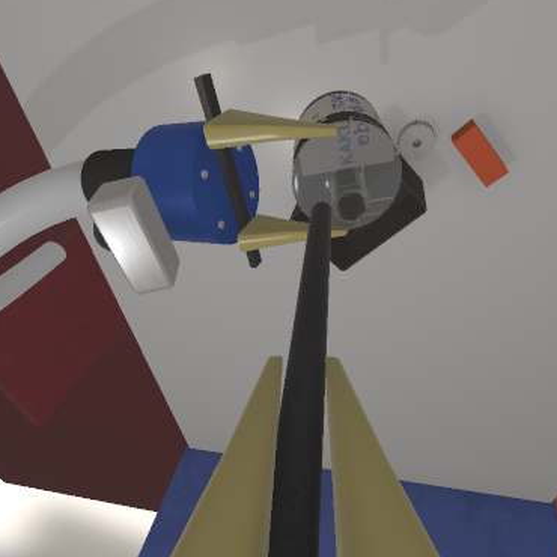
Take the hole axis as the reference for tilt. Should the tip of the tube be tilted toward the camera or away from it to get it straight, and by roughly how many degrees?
Toward the camera, 6°
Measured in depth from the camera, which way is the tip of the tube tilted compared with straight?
Away from the camera
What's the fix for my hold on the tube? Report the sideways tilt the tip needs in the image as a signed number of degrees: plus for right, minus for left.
-3°
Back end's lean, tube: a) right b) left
b
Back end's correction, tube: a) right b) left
a
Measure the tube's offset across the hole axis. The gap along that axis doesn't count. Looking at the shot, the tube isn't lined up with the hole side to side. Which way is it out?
Left
